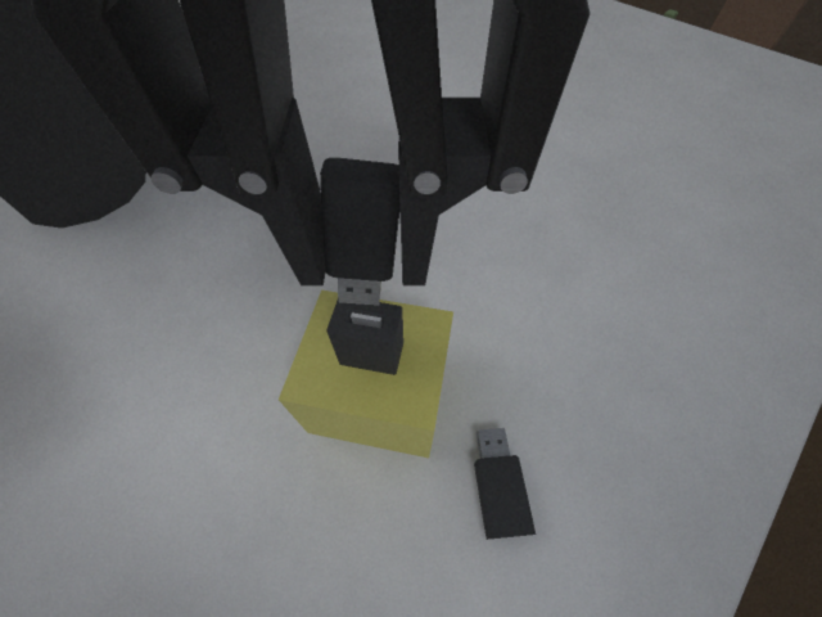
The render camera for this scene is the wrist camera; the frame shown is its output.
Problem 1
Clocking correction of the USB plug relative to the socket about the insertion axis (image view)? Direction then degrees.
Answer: CW 11 deg
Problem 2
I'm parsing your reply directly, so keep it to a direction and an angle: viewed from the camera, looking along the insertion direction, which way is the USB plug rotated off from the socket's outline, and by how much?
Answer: counterclockwise 11°
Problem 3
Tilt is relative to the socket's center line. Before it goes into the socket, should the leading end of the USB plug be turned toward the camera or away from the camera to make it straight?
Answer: away
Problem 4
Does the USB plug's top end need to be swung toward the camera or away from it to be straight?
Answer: The top end needs to be swung toward the camera.
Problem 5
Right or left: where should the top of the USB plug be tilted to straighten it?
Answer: left
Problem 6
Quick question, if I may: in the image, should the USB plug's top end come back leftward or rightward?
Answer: It should come back 9° leftward.
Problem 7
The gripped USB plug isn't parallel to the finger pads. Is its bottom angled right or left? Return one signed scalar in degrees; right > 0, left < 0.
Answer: -7
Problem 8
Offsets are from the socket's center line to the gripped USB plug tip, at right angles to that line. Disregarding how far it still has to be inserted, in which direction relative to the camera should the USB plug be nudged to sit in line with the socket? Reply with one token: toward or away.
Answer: toward
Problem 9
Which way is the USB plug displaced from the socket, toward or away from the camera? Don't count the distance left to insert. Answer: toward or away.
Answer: away
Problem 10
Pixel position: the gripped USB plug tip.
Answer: (359, 299)
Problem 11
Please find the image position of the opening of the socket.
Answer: (365, 318)
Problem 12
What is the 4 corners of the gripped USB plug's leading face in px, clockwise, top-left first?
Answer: (339, 292), (380, 295), (379, 305), (338, 303)
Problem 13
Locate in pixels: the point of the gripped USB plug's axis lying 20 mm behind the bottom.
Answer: (360, 244)
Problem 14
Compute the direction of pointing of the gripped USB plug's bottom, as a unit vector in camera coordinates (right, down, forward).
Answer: [-0.11, 0.69, 0.71]
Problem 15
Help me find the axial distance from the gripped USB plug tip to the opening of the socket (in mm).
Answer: 9.4
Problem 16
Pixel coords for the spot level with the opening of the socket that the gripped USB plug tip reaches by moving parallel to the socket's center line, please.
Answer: (362, 315)
